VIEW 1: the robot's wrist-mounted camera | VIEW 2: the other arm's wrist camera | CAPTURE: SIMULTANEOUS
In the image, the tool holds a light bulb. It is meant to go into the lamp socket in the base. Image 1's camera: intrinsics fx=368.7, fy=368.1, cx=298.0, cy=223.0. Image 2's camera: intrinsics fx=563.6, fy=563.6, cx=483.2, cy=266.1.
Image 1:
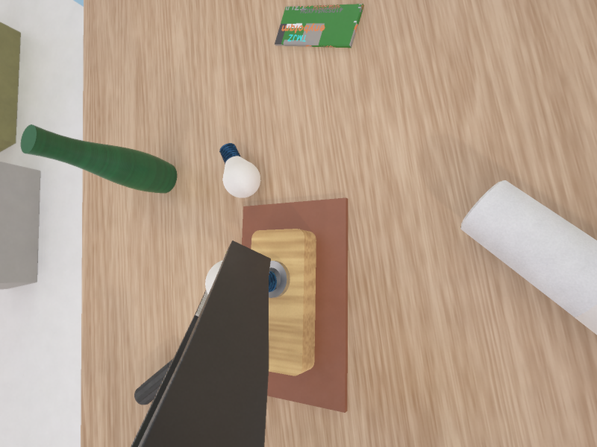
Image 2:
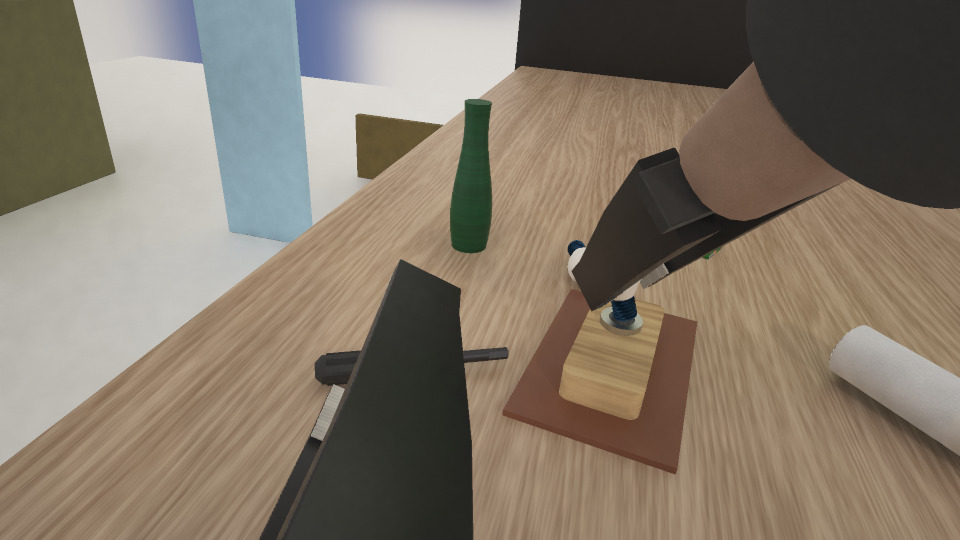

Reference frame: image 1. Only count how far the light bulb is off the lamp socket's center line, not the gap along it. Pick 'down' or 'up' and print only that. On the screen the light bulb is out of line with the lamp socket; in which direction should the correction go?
up

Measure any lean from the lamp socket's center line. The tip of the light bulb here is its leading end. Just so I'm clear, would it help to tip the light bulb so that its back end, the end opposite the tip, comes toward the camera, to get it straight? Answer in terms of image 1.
Yes

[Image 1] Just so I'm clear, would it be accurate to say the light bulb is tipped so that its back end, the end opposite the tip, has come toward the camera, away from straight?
No

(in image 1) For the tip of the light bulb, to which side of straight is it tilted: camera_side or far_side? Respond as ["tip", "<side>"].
["tip", "camera_side"]

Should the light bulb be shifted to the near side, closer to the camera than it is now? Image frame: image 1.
No

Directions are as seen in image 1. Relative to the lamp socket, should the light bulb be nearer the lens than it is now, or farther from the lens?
Farther
